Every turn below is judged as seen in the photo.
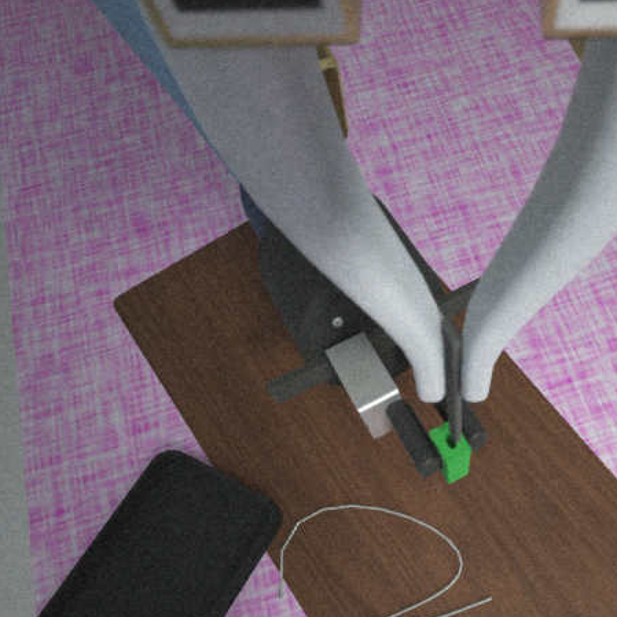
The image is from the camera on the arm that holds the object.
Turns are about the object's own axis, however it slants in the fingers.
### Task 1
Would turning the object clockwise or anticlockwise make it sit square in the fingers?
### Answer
clockwise
